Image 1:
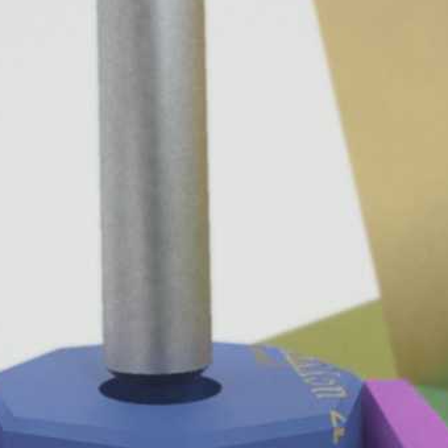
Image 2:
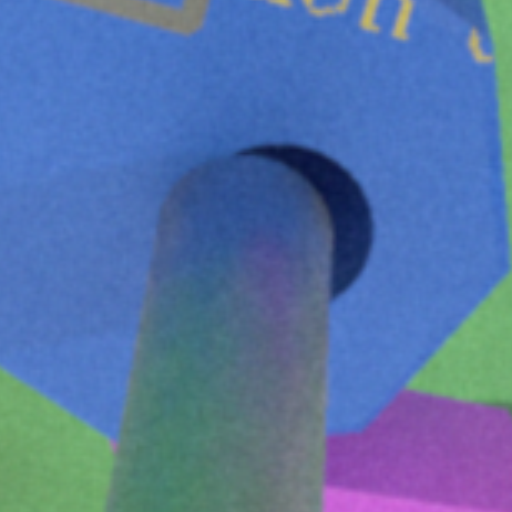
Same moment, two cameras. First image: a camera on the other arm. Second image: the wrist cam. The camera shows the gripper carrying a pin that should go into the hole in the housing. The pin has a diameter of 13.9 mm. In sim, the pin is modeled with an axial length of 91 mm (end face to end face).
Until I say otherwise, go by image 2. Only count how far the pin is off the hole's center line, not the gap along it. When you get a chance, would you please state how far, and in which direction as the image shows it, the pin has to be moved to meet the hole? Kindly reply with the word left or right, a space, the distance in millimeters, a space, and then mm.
right 3 mm

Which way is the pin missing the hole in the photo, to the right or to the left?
It's missing it to the left.

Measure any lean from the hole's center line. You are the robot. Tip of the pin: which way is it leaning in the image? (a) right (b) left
a
